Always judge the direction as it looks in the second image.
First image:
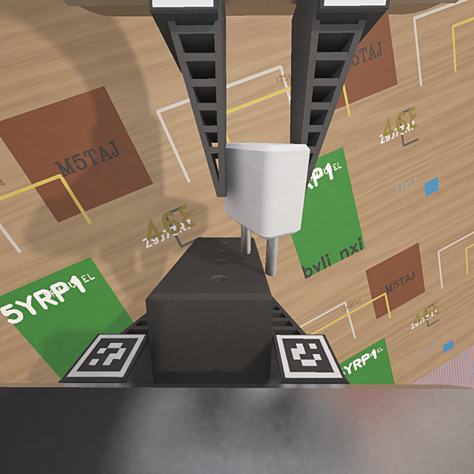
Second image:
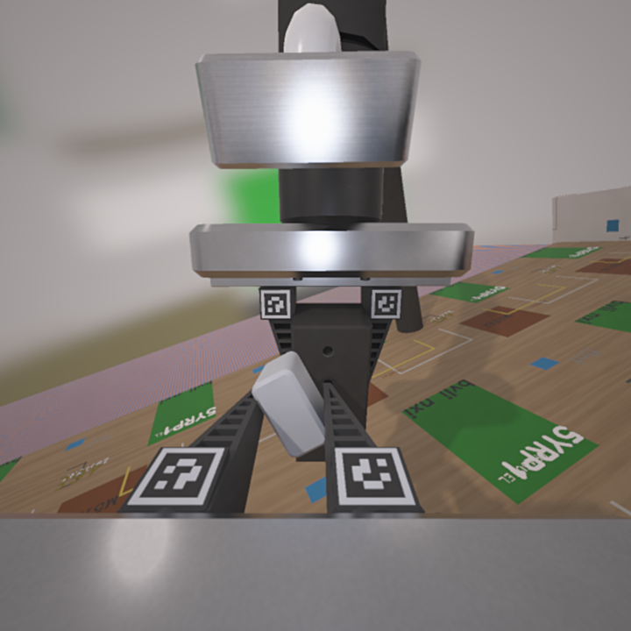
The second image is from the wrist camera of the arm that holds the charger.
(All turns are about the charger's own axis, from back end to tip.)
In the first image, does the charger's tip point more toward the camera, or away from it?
Away
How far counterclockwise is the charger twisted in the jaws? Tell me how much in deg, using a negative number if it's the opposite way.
28
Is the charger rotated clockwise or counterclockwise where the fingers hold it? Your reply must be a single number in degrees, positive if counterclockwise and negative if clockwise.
28
